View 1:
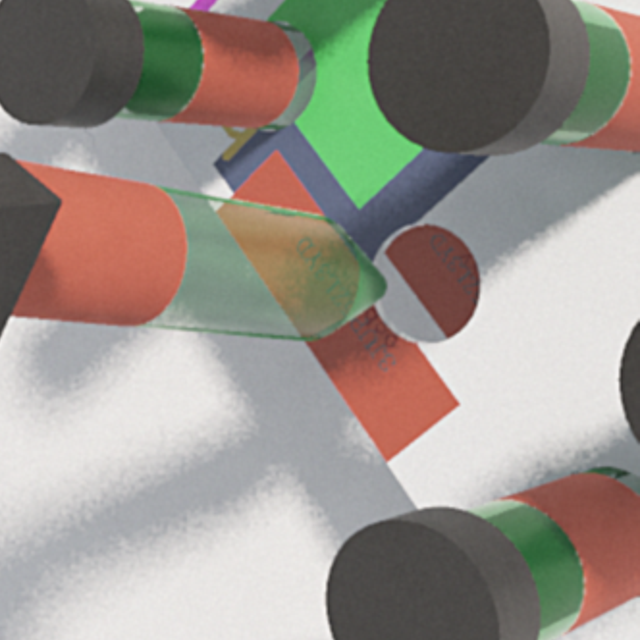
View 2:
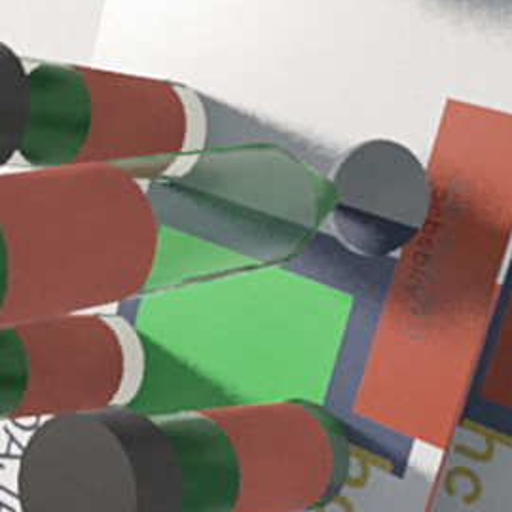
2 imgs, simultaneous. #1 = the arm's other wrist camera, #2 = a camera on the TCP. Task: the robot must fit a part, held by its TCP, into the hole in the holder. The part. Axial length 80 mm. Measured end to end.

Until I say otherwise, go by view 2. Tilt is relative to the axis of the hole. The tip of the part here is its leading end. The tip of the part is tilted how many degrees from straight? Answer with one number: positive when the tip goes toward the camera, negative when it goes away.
+2°

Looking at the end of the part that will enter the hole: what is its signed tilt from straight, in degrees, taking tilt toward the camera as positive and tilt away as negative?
2°

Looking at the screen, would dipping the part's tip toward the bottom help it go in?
Yes

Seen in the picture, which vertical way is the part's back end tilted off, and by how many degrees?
Down, 8°

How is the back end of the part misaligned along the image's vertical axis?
Tilted down
